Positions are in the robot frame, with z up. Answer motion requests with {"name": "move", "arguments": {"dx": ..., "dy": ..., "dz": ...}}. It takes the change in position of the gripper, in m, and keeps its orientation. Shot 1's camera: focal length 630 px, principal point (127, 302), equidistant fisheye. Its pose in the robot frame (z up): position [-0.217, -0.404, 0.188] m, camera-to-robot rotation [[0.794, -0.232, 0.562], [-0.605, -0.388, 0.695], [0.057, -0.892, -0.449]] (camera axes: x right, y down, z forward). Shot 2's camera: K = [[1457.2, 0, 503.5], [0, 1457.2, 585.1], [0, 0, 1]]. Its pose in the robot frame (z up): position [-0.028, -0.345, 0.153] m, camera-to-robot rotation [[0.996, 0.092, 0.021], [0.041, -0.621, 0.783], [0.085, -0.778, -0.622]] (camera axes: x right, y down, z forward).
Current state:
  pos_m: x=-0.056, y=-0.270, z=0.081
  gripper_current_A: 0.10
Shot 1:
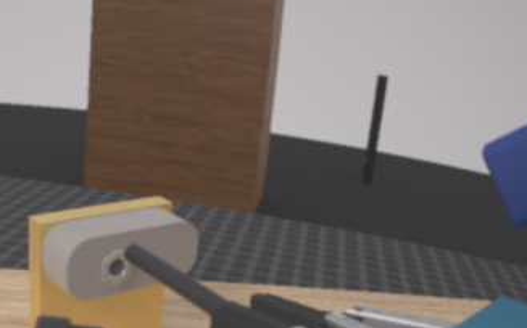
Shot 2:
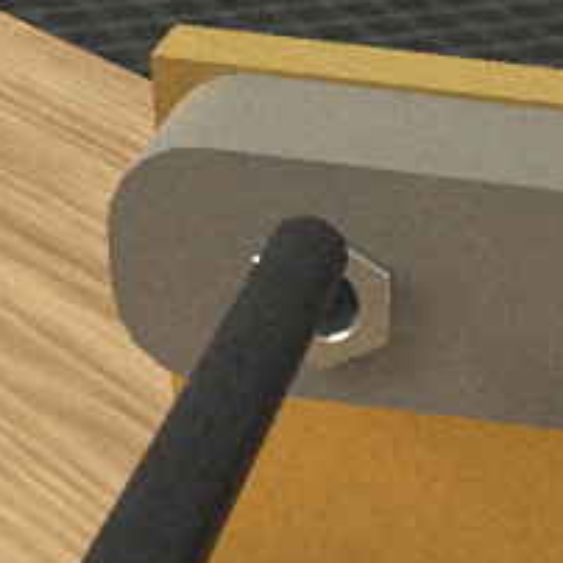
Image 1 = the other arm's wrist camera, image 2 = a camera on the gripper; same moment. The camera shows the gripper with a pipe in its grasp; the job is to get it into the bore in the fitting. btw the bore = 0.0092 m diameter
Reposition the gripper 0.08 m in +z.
{"name": "move", "arguments": {"dx": 0.000, "dy": 0.000, "dz": 0.080}}

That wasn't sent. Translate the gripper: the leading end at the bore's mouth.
{"name": "move", "arguments": {"dx": 0.000, "dy": 0.010, "dz": -0.012}}
